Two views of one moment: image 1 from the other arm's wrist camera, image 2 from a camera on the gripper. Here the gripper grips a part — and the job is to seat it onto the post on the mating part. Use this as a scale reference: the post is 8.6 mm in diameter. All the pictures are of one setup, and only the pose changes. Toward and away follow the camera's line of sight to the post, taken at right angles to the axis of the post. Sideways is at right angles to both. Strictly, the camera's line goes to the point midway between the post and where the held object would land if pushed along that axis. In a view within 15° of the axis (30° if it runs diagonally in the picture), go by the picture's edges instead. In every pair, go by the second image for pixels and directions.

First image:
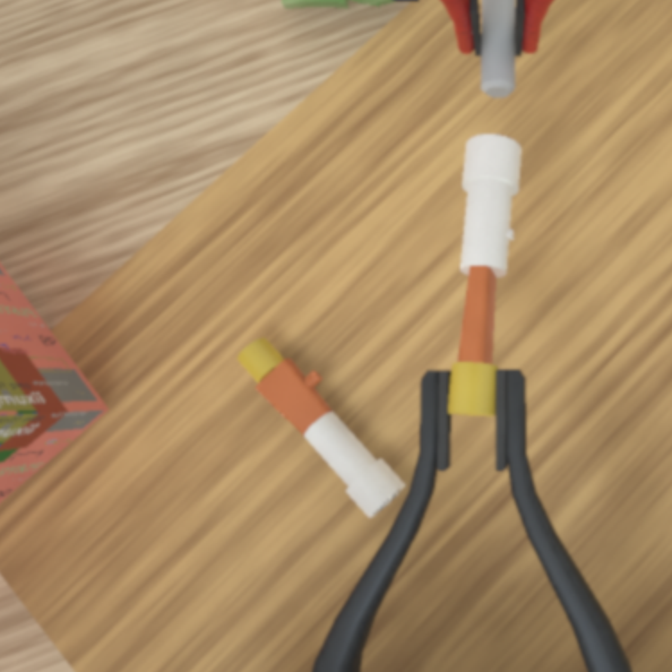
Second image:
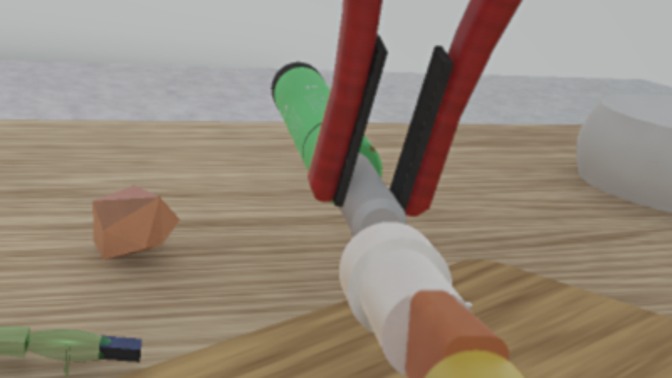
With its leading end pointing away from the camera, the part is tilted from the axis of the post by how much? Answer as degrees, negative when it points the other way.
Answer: 7
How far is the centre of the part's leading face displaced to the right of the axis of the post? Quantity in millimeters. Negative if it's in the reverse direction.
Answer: -2.2
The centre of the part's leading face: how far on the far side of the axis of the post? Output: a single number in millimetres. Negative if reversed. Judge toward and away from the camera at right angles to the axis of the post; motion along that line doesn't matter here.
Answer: 1.0
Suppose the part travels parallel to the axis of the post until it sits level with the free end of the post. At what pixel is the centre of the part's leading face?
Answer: (370, 239)

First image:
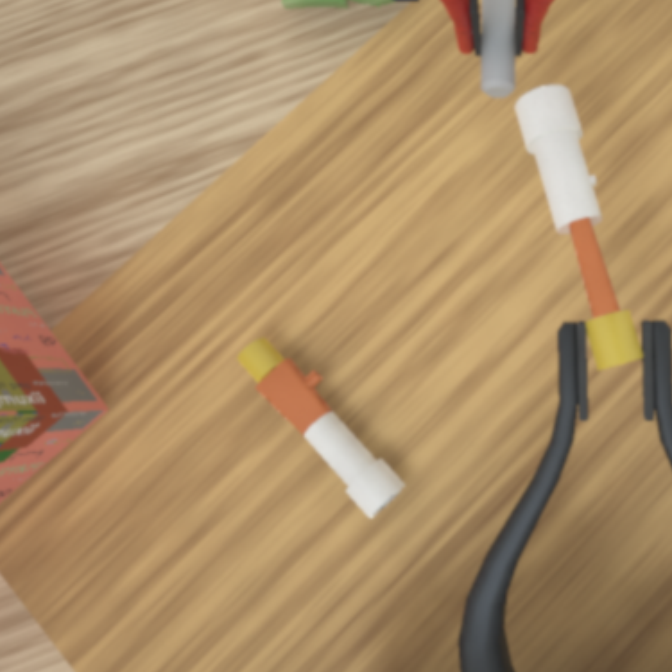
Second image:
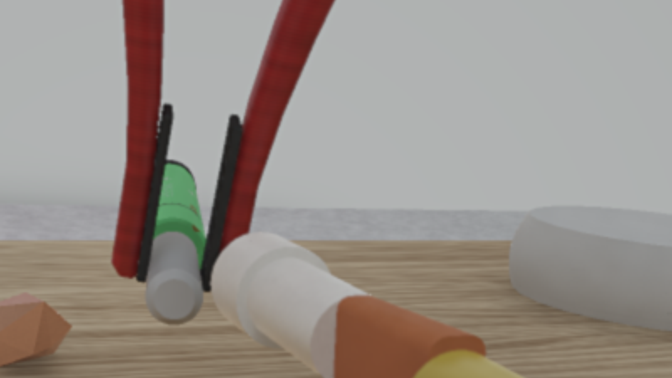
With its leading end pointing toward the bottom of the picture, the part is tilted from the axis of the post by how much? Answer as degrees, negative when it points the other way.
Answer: 0
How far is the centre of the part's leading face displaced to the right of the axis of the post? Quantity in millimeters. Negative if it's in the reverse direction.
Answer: 11.8
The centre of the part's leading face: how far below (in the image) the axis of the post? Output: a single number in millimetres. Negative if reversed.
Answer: -3.9
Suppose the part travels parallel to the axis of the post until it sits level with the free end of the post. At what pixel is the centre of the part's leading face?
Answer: (254, 273)

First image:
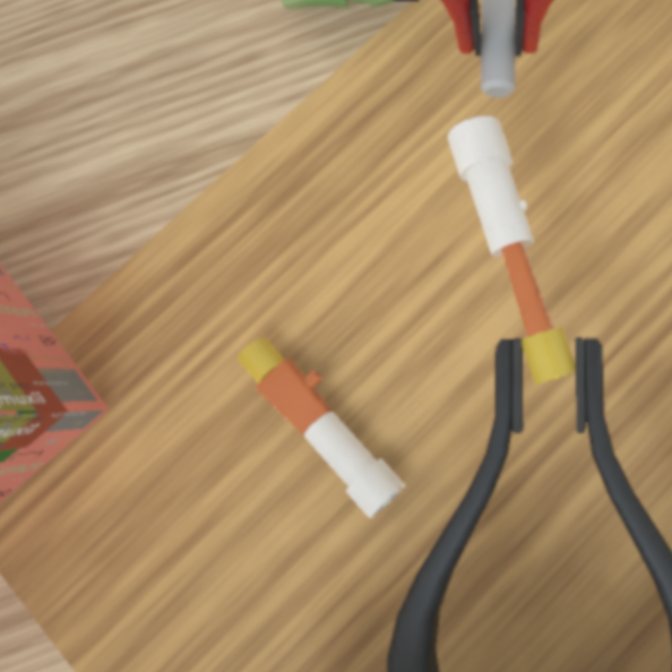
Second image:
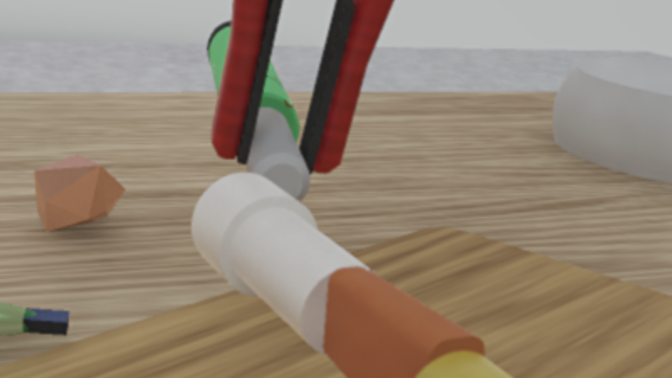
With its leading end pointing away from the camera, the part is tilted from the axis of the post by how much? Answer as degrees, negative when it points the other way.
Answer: -6
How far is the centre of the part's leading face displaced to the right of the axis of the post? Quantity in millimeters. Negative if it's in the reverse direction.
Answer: -7.3
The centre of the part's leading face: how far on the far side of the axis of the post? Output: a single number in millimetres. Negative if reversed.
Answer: 0.7
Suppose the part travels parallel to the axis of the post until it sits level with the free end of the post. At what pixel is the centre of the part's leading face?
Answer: (234, 202)

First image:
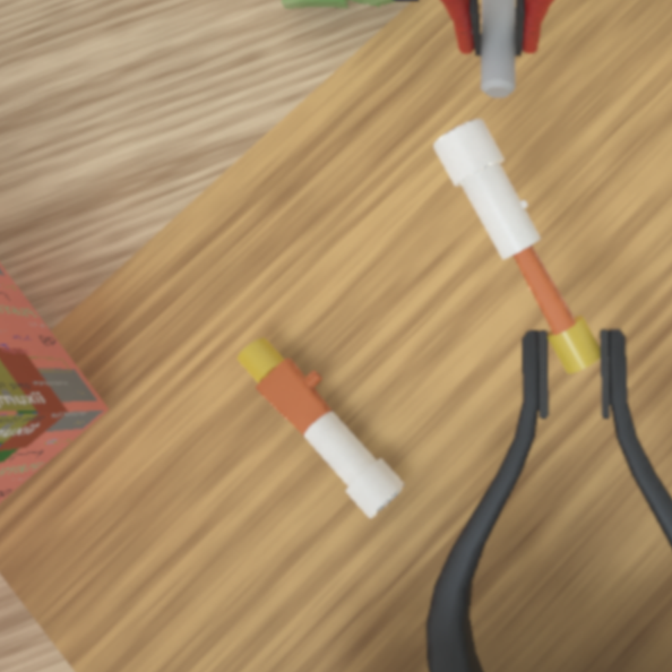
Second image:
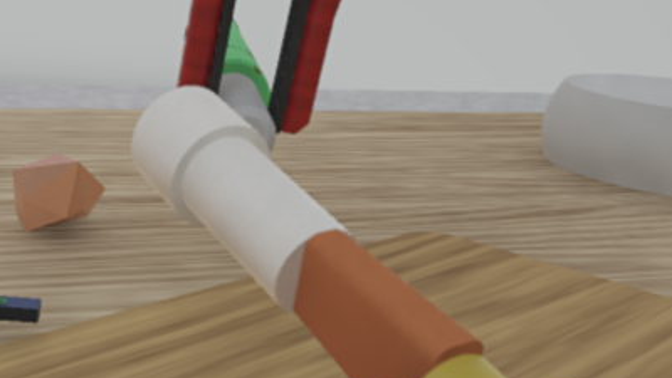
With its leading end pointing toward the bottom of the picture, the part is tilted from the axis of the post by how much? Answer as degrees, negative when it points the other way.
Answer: -17
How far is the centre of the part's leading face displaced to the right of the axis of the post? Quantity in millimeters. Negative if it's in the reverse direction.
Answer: -9.6
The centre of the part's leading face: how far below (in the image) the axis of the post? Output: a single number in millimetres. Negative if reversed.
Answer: -2.8
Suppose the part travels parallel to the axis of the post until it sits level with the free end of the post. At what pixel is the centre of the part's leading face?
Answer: (177, 118)

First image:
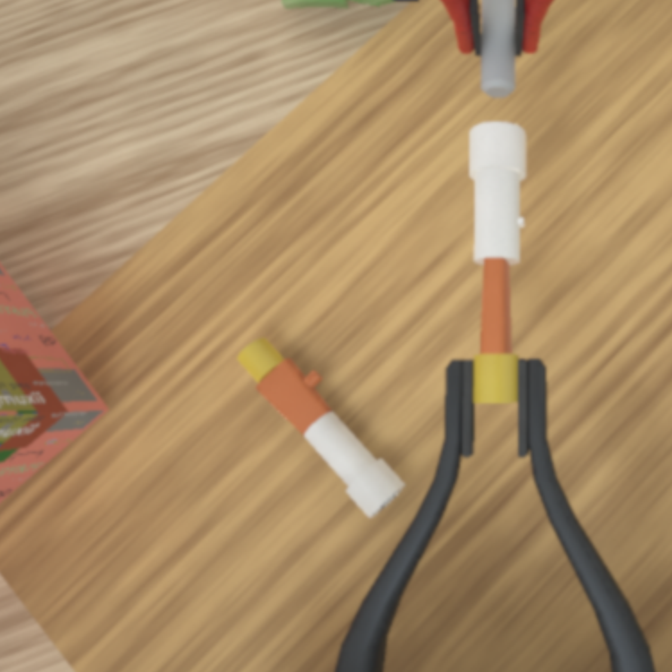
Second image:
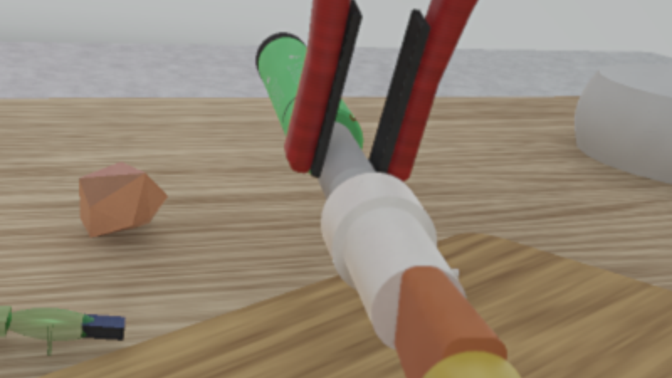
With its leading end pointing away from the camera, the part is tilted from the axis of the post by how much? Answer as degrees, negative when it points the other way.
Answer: 0
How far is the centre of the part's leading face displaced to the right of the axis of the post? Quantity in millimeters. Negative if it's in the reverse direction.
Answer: 0.0
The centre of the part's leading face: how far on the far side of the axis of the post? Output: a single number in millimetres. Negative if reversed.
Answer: 0.0
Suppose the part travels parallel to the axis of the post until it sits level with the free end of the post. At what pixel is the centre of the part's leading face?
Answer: (357, 197)
